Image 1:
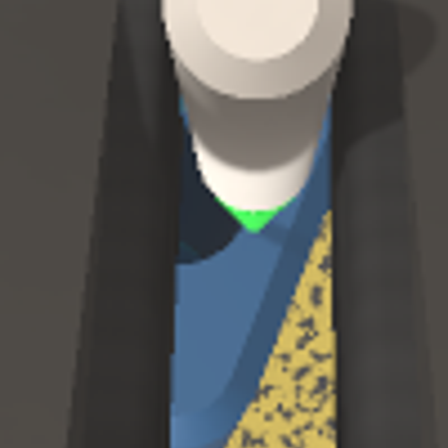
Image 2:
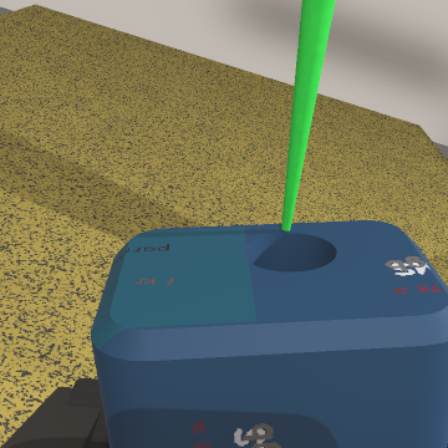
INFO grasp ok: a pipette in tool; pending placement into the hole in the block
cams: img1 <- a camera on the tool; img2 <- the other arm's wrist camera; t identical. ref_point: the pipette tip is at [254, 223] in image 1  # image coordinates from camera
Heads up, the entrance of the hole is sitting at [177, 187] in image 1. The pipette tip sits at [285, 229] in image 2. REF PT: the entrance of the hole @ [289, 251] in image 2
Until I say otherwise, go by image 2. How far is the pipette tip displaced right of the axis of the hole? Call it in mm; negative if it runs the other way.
0

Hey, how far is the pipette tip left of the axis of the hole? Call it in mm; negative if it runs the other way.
0

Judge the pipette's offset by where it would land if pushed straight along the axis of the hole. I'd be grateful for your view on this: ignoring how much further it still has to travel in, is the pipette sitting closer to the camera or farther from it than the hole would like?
farther

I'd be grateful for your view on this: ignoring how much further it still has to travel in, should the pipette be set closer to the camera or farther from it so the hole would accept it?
closer
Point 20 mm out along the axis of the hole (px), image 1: [189, 124]
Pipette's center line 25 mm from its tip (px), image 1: [255, 194]
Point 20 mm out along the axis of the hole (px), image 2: [291, 62]
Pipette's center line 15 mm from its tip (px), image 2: [303, 102]
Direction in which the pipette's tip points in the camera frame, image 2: [-0.12, 0.87, 0.48]
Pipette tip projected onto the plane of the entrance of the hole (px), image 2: [285, 230]
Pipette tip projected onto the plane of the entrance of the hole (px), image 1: [254, 224]

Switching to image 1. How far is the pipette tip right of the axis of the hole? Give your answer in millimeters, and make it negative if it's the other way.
5
